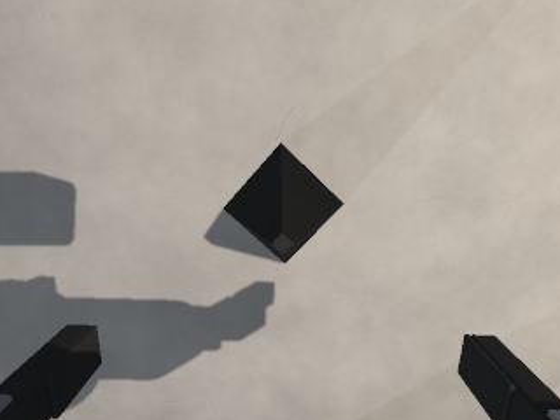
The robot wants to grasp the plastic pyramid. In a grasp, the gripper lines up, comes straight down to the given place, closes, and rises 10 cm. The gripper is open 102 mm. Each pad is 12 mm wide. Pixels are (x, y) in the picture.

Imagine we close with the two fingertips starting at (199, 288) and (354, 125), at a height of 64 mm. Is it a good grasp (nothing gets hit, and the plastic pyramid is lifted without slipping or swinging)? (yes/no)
yes
